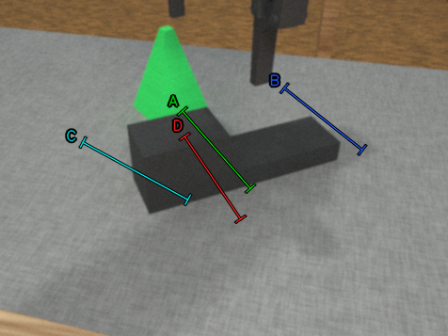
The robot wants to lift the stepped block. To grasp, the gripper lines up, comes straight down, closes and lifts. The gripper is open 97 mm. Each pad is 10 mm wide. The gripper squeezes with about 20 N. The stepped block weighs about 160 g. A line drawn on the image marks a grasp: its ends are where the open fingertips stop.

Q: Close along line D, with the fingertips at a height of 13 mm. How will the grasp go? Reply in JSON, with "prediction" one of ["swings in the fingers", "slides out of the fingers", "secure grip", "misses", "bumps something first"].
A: {"prediction": "secure grip"}
